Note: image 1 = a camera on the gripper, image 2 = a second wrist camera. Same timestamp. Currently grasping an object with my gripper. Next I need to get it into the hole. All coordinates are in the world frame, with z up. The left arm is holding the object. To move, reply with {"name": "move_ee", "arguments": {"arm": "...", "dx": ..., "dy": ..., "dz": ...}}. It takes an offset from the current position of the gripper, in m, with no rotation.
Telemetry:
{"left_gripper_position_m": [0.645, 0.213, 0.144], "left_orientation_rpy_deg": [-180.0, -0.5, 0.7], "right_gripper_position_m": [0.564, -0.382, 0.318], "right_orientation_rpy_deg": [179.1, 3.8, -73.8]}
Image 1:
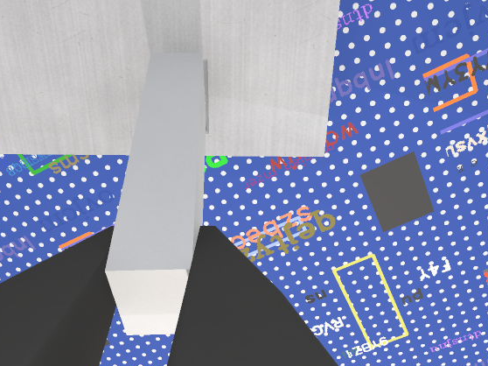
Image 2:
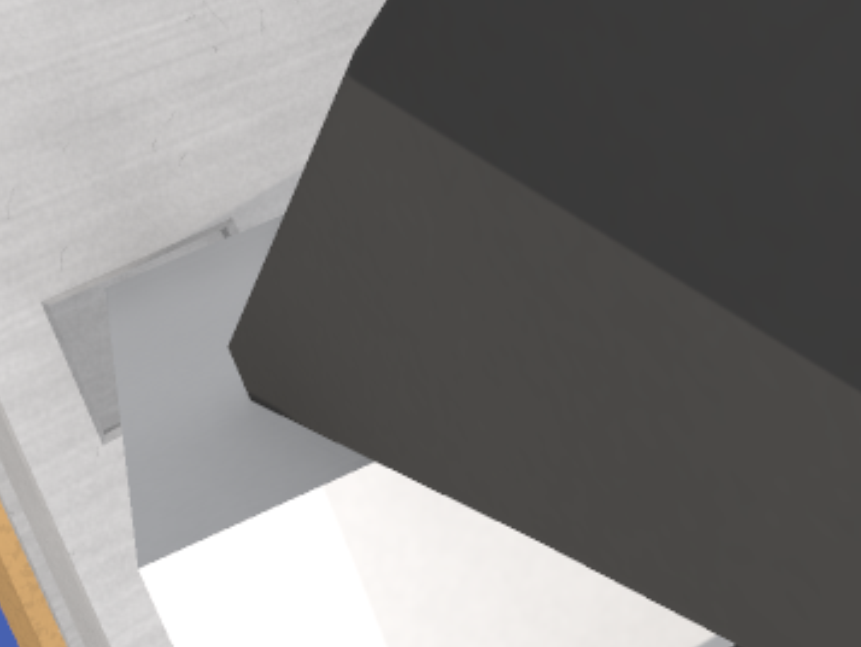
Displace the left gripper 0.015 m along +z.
{"name": "move_ee", "arguments": {"arm": "left", "dx": 0.000, "dy": 0.000, "dz": 0.015}}
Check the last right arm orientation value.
[179.1, 3.8, -73.8]
